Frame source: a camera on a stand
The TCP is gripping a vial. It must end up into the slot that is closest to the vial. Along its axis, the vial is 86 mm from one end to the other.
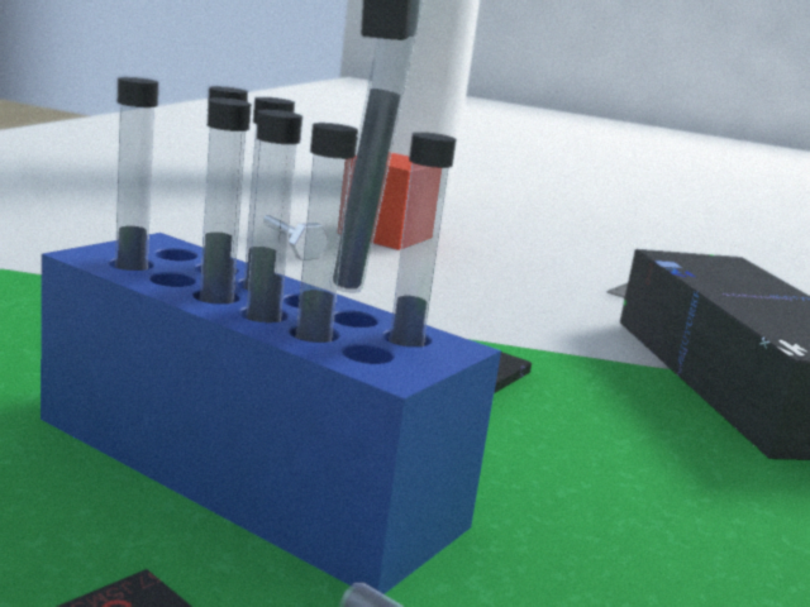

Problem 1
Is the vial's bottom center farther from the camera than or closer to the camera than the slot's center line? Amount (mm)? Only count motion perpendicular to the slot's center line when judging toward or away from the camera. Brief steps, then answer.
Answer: Bottom at [345, 287], slot at [354, 318]
Gap along the axis ≈ 7.7 mm
Pushed straight in, it lands at [342, 316]
Its miss has a component of 0.4 px farther from the camera
Scale that way ≈ 1.38 px/mm
Offset = 0.4 / 1.38 = 0.3 mm
Final answer: 0.3 mm farther
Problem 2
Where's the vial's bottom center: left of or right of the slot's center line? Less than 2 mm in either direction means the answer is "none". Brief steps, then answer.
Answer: Bottom at [345, 287], slot at [354, 318]
Gap along the axis ≈ 7.7 mm
Pushed straight in, it lands at [342, 316]
Its miss has a component of 12.4 px left
Scale that way ≈ 4.11 px/mm
Offset = 12.4 / 4.11 = 3.0 mm
Final answer: Left
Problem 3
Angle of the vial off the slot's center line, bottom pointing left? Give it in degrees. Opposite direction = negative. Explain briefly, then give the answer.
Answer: Bottom at [345, 287]
50 mm back along its center line: [387, 80]
If it were straight, that would be at [369, 77]
The difference has a component of 18.7 px right
At about 4.47 px/mm, that's 18.7 / 4.47 = 4.2 mm
Its tail end leans asin(4.2 / 50) = 5° that way, so its bottom points left
Final answer: 5
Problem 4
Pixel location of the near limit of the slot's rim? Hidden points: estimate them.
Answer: [353, 326]
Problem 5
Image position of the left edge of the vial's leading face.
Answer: [330, 284]
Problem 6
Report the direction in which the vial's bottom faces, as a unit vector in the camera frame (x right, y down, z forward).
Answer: [-0.21, 0.92, 0.34]
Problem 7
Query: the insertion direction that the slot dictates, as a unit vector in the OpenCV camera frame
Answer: [-0.13, 0.94, 0.32]
